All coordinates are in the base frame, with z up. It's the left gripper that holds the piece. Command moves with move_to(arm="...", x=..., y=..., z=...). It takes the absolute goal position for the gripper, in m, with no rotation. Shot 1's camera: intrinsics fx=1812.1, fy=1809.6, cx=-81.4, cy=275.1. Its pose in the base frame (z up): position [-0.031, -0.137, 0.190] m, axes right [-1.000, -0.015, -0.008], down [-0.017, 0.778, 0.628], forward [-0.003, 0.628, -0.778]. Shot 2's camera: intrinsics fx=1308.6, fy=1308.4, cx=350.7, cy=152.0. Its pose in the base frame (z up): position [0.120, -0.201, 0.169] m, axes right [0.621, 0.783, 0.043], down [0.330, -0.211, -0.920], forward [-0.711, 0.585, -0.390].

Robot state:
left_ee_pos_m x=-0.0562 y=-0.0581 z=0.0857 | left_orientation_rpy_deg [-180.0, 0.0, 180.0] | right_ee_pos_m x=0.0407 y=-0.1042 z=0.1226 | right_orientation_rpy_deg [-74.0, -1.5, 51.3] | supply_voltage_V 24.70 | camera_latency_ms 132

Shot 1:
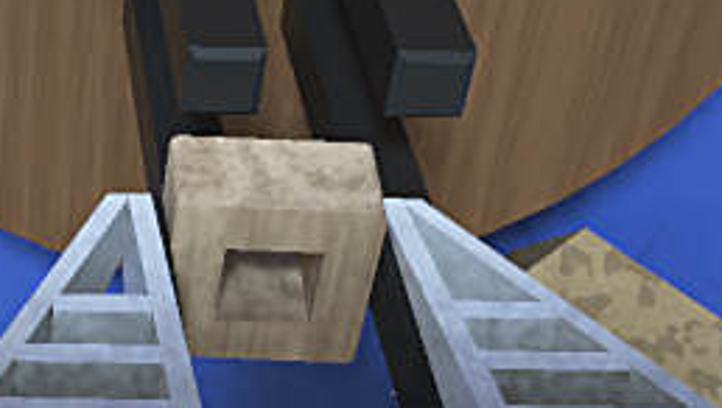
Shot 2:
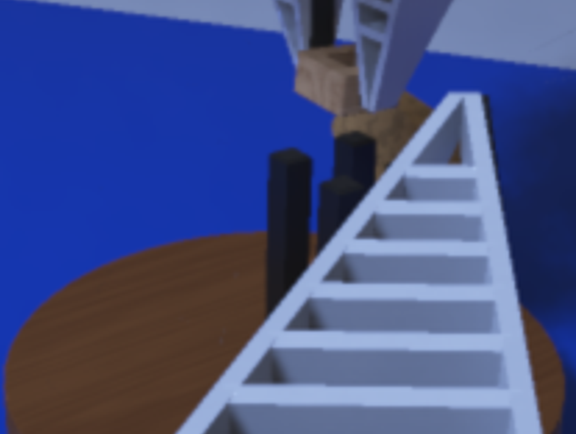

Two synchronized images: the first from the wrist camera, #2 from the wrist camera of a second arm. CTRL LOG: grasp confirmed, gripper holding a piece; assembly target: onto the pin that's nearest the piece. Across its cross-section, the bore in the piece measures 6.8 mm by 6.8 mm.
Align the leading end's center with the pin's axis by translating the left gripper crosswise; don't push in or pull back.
move_to(arm="left", x=-0.0557, y=-0.0585, z=0.0857)
